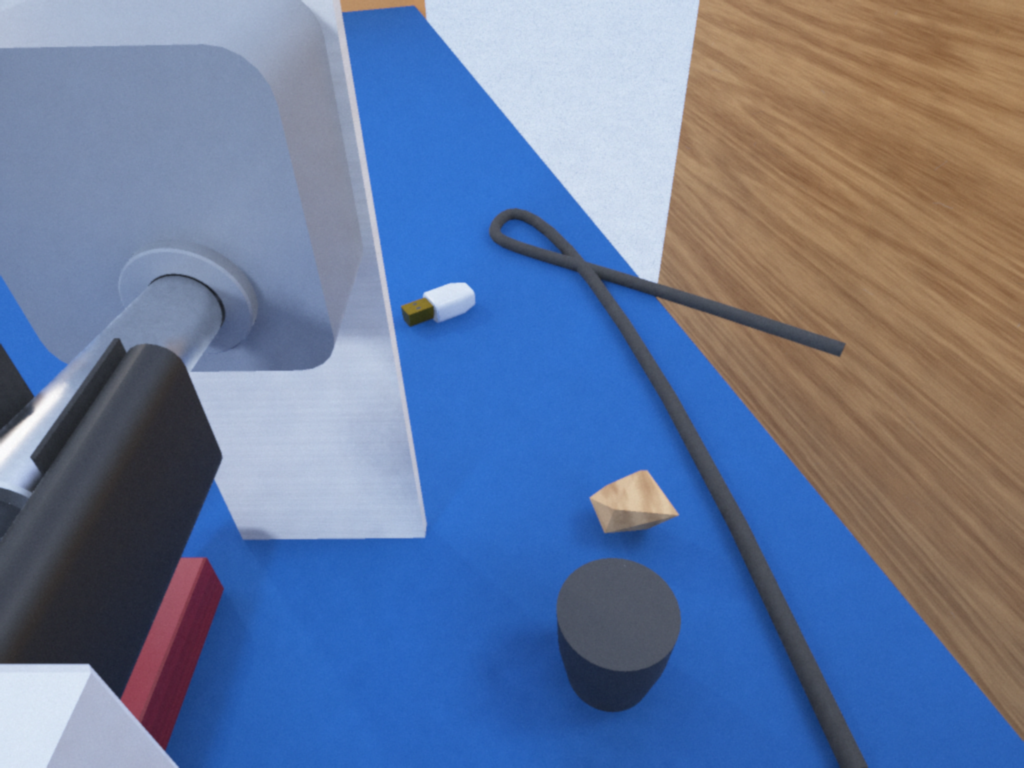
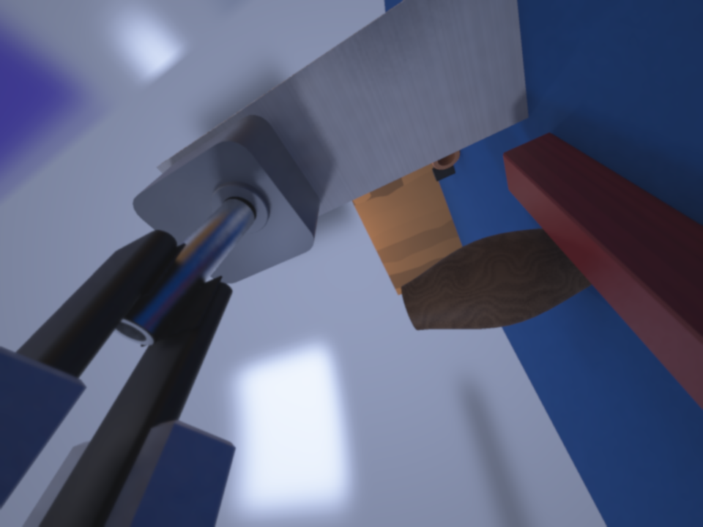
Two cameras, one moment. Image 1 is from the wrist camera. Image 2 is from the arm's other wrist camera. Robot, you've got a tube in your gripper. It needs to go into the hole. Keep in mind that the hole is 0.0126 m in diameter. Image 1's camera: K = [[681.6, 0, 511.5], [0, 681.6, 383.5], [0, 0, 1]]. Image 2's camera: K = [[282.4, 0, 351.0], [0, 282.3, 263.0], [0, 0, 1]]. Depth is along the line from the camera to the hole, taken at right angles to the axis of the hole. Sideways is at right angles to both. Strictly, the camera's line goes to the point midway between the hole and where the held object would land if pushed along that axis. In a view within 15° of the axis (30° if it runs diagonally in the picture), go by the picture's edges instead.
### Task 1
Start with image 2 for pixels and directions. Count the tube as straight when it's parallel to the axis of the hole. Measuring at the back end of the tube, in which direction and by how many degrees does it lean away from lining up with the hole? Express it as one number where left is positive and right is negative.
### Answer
+9°
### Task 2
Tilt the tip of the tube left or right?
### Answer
Left
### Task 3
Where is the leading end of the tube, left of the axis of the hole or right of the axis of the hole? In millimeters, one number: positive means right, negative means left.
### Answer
0.1
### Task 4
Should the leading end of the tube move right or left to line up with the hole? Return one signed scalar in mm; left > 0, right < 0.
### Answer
0.1
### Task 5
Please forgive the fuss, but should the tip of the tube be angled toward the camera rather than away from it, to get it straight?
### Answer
No
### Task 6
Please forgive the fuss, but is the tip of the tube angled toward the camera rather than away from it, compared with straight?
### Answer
Yes
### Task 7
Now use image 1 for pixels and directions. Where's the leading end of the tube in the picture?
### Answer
[182, 311]
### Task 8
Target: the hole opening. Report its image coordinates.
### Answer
[186, 305]
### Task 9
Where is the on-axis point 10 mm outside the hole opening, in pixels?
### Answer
[163, 343]
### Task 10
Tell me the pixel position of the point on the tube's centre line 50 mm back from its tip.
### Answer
[12, 513]
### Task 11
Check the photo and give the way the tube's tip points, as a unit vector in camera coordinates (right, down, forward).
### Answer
[-0.08, -0.50, 0.86]
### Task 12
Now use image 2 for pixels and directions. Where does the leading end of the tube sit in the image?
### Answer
[238, 213]
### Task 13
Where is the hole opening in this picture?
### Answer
[239, 211]
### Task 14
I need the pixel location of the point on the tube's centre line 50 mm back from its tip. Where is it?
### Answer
[138, 322]
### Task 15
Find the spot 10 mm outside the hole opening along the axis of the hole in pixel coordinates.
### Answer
[231, 226]
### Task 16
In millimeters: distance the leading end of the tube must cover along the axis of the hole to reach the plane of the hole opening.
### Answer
1.5 mm
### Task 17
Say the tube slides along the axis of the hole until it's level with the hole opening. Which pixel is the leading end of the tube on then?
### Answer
[239, 211]
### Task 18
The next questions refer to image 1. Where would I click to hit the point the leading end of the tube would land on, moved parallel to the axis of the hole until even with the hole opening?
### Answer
[185, 306]
